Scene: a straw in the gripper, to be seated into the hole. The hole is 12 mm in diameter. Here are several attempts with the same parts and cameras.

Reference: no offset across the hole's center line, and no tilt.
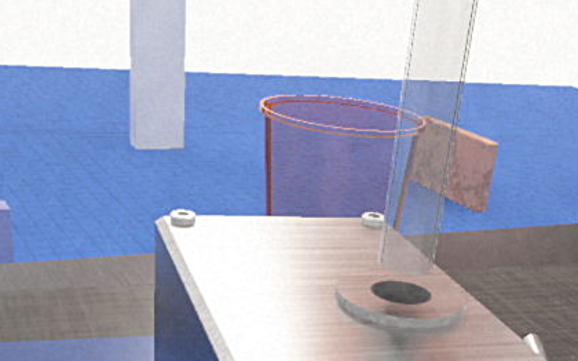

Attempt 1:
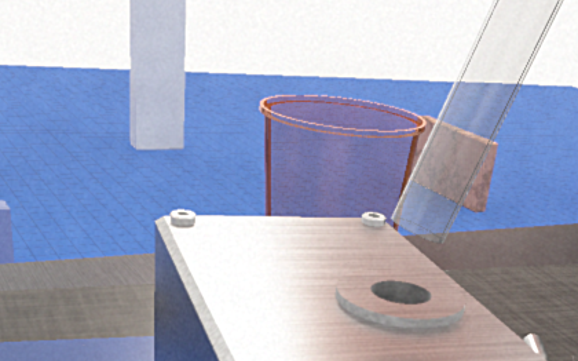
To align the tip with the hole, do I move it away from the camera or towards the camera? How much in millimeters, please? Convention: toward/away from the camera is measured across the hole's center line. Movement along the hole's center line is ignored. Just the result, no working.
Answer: 3 mm away
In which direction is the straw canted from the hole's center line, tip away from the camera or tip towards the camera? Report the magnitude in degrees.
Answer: 6° towards
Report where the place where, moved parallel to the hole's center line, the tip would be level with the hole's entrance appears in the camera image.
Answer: (406, 299)

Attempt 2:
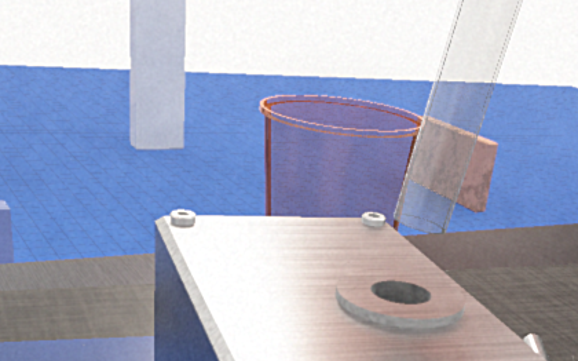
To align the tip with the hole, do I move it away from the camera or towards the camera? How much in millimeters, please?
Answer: 5 mm towards
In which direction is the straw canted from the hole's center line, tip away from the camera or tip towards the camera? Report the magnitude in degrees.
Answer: 3° towards
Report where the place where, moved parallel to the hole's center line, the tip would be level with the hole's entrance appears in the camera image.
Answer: (410, 284)

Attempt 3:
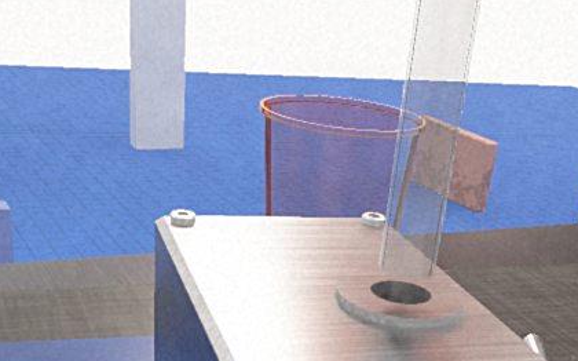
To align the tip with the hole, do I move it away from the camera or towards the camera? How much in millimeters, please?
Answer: 2 mm away
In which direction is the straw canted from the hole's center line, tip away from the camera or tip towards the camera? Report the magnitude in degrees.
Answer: 0°
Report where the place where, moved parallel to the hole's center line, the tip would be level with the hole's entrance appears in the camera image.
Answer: (402, 296)

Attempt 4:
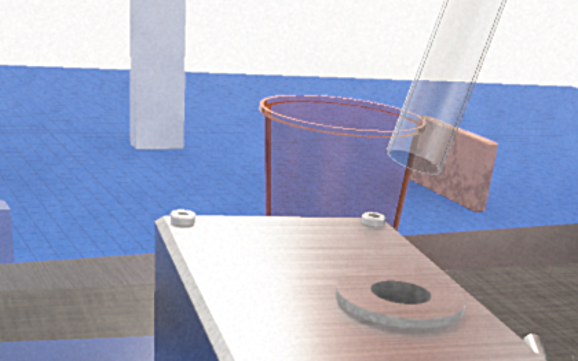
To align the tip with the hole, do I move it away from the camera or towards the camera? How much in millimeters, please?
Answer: 2 mm away
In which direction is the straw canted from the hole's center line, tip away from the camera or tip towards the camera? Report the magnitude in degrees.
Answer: 28° towards
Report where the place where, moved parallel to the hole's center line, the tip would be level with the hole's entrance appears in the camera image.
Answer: (393, 295)

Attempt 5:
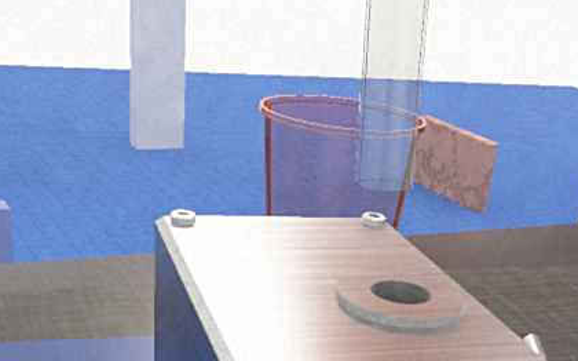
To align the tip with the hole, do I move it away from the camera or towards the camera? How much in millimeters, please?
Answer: 2 mm away
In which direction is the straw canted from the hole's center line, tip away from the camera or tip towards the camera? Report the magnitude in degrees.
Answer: 3° towards
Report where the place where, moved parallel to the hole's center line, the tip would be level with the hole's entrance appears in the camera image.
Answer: (369, 290)

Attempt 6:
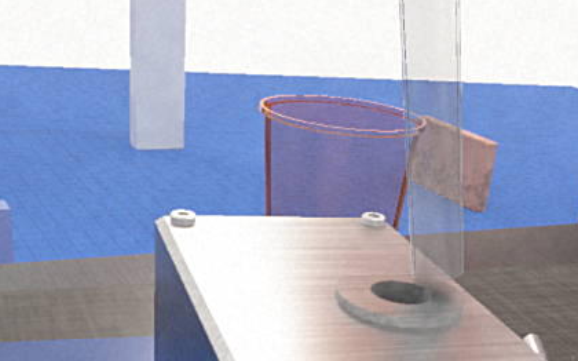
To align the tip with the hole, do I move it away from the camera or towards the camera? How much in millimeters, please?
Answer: 9 mm towards
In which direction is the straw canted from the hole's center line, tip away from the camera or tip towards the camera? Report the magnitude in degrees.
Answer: 4° away
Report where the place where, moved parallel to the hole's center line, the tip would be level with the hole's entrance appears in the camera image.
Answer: (436, 282)

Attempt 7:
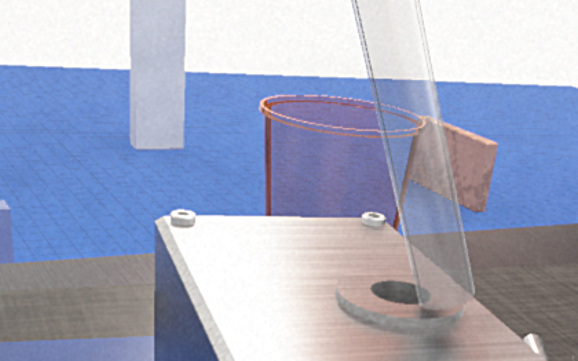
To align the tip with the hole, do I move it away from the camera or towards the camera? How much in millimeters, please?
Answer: 5 mm away
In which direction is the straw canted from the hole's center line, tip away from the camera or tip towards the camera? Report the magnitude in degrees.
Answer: 4° away
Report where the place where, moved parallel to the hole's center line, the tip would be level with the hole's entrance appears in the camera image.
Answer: (444, 309)
